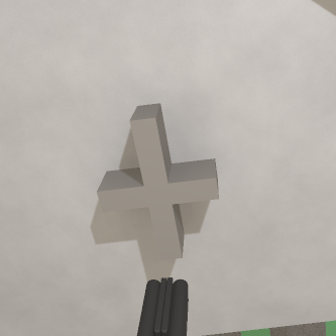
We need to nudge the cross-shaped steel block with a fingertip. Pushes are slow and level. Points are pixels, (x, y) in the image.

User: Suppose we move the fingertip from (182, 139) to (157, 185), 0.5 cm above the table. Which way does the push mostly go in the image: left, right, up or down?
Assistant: down

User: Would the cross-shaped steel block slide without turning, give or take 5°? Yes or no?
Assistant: Yes
